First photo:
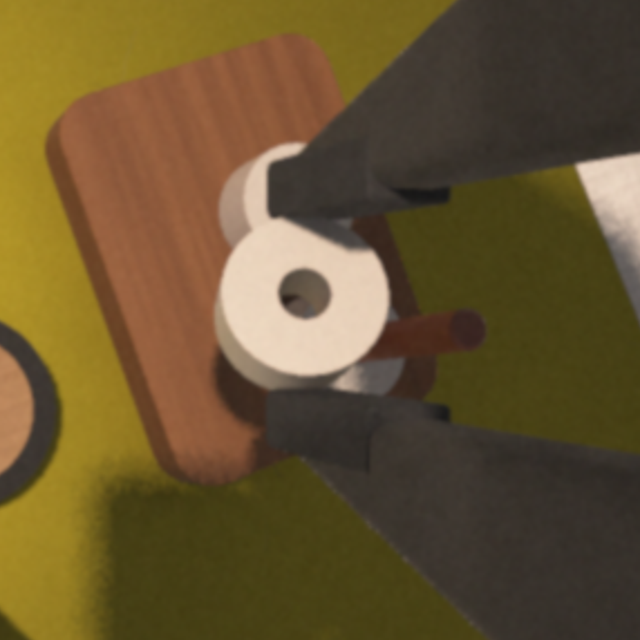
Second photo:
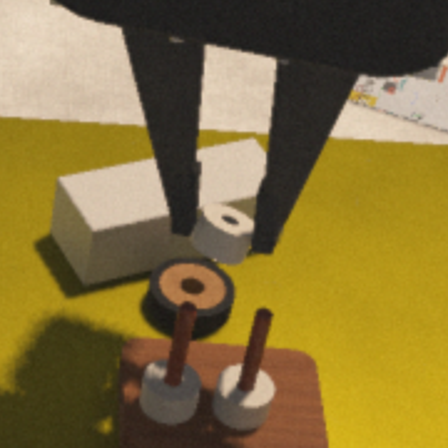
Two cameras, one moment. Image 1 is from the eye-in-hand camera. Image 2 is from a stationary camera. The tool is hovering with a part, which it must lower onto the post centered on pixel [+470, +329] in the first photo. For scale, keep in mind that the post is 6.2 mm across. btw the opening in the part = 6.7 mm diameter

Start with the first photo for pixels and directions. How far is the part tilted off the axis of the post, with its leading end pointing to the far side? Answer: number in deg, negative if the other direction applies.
15

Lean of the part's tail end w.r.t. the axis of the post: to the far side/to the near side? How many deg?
Near side, 15 deg

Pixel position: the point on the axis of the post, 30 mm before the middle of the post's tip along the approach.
(612, 309)

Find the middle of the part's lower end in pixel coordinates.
(291, 317)

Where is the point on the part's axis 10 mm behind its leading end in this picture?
(302, 298)

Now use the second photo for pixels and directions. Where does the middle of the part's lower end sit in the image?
(216, 248)

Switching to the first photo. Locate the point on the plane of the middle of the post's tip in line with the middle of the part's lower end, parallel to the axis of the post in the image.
(280, 320)

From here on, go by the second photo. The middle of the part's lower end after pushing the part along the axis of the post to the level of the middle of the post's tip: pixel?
(215, 255)

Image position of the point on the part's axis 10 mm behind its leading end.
(228, 225)

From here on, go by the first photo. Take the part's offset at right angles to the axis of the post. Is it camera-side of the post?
Yes.

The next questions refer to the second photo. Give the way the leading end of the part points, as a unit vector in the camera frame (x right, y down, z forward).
[-0.35, 0.82, 0.44]

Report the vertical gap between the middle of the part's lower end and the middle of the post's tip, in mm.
3.5 mm

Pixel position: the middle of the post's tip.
(188, 306)

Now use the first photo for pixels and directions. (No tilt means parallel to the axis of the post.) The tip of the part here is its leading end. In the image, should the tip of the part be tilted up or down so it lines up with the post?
up

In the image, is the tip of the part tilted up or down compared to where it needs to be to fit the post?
down
